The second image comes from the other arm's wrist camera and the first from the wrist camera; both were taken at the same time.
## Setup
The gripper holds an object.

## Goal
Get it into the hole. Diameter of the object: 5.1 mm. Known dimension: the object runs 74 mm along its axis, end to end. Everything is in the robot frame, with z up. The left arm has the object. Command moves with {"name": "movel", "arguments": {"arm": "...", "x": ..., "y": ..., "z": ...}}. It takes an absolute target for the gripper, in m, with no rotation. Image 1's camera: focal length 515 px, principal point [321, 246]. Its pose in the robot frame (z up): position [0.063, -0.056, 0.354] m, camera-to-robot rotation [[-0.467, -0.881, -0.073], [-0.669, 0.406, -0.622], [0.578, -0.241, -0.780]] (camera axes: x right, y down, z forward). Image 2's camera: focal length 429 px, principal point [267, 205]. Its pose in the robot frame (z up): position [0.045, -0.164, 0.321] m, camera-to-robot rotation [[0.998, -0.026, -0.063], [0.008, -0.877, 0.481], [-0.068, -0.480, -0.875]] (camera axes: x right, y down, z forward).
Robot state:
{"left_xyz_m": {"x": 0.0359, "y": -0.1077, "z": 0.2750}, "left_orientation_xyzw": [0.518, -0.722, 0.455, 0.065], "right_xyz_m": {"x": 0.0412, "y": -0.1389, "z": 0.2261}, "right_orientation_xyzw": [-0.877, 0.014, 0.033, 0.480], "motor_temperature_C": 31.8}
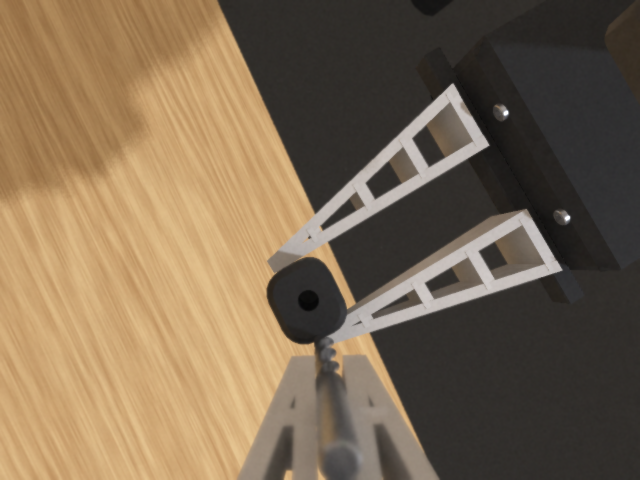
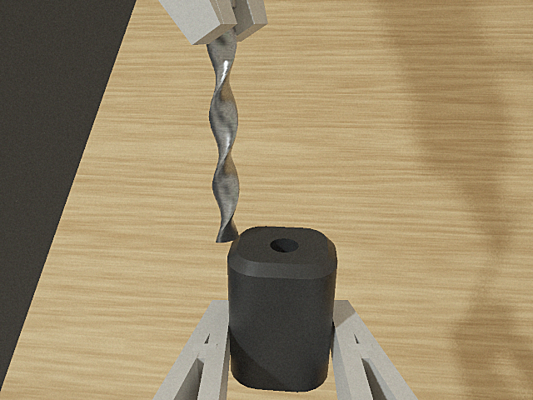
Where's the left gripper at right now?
{"x": 0.0359, "y": -0.1077, "z": 0.2750}
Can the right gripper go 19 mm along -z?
{"name": "movel", "arguments": {"arm": "right", "x": 0.0412, "y": -0.1389, "z": 0.2071}}
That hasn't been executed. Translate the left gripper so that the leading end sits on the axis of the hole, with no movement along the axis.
{"name": "movel", "arguments": {"arm": "left", "x": 0.0471, "y": -0.1093, "z": 0.2754}}
